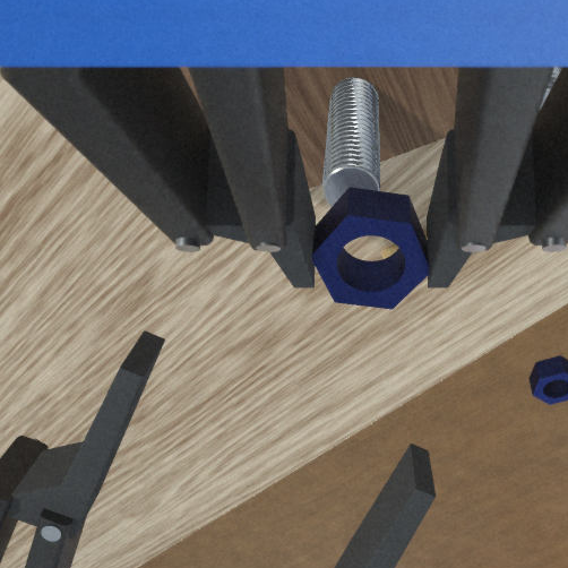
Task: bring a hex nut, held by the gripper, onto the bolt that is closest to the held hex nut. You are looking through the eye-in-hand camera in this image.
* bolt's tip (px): [351, 191]
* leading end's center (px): [371, 234]
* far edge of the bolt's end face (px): [351, 213]
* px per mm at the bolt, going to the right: 3.7
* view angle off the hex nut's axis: 32.3°
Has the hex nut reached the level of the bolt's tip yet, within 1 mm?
no
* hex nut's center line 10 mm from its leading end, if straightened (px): [371, 259]
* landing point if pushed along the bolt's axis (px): [371, 199]
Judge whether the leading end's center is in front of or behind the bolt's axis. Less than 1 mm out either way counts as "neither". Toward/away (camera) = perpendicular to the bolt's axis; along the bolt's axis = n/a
behind
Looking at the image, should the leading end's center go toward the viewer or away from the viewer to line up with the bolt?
toward
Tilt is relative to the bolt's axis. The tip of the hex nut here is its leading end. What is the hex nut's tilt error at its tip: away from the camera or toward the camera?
The tip is off by 5.0° away from the camera.
